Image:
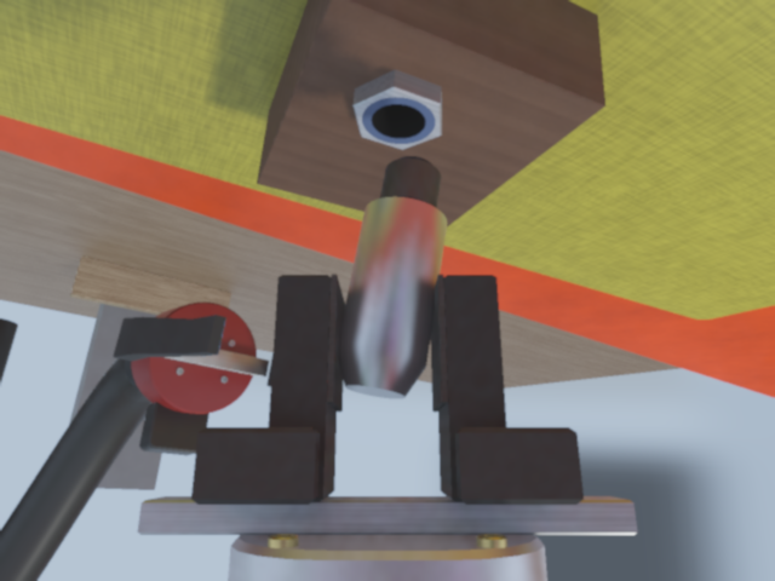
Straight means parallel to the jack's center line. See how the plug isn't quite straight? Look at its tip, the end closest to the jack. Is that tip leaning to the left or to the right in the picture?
Right
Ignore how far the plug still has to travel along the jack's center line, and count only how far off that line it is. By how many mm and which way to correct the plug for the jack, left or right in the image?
4.7 mm left
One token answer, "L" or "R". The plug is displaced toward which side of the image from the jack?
R
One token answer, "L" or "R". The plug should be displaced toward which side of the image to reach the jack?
L
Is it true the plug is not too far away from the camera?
Yes
